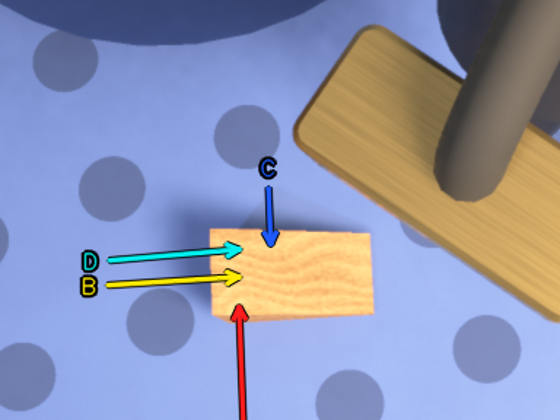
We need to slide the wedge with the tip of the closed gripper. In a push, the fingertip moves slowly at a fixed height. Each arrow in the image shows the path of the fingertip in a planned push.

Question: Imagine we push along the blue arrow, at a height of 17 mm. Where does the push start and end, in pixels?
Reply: From (268, 188) to (270, 244)

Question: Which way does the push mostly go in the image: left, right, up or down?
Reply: down

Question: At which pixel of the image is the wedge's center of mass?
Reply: (276, 276)

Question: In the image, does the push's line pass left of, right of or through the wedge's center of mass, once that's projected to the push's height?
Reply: Through it

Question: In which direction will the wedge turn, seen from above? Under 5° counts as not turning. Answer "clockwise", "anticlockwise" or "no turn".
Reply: no turn
